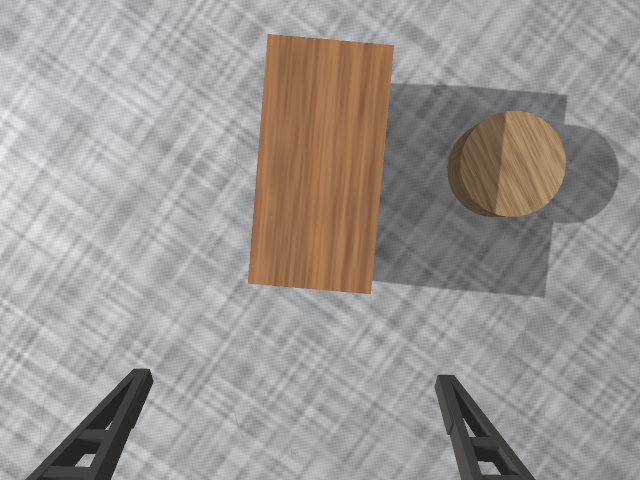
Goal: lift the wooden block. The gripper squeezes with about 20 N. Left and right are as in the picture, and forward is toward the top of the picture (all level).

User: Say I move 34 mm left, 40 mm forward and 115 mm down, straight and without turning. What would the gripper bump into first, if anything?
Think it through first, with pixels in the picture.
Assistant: Path of the gripper's tip: (293, 377) to (245, 229)
Height above the table: 125 mm to 10 mm
After 74 mm, a finger hits the wooden block at (355, 275).
Answer: The wooden block
